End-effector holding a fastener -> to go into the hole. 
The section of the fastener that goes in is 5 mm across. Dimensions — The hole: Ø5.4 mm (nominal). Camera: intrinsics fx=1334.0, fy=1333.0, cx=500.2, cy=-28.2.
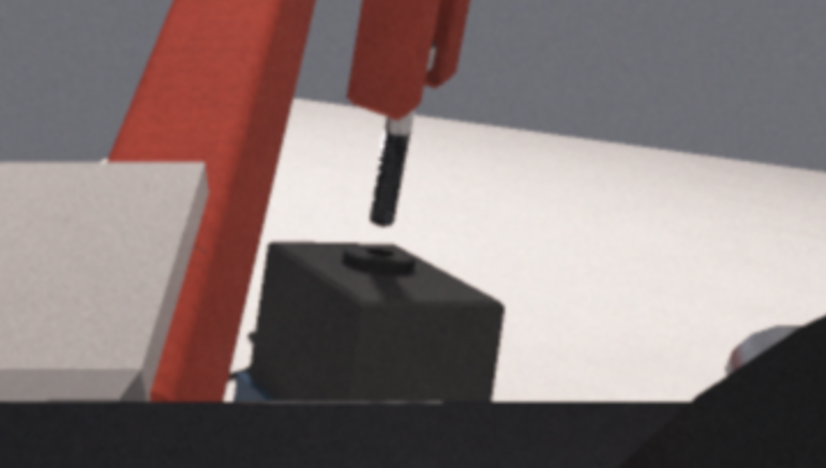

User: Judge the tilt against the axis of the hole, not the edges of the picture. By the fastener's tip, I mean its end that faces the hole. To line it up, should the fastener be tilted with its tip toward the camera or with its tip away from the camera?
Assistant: Tilt it 20.8° with its tip toward the camera.
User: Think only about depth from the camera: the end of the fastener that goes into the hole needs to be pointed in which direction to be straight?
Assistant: Toward the camera
